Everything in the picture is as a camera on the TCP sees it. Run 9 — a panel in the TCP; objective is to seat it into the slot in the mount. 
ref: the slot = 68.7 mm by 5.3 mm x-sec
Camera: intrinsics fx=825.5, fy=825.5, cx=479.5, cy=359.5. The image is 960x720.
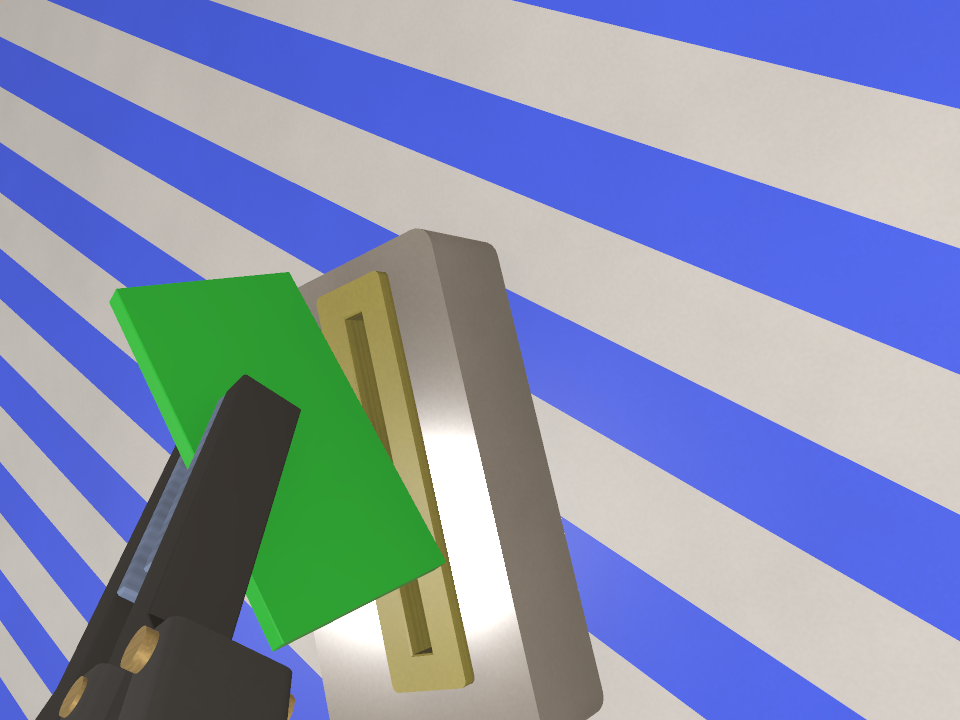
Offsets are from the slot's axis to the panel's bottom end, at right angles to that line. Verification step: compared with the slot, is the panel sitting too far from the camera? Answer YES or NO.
YES
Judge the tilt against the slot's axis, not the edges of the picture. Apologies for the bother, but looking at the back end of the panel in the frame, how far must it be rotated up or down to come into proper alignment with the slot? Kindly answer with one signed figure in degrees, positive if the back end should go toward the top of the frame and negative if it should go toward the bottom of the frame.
+9°
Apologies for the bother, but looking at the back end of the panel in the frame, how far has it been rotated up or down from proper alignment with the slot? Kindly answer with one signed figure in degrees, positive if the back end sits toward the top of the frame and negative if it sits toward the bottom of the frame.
-9°
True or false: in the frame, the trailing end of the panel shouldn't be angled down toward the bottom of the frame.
True
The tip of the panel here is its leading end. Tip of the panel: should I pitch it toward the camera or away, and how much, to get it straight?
Away, 6°
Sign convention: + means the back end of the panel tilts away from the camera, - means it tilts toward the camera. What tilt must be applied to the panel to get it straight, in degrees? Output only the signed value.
-6
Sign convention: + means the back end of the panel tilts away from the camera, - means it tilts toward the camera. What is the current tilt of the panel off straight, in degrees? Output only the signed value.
+6
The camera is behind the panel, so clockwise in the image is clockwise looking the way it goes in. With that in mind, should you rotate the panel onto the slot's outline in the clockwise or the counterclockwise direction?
Rotate it in the clockwise direction.
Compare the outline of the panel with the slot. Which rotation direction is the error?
Counterclockwise
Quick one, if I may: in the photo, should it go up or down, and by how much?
Down, 13 mm
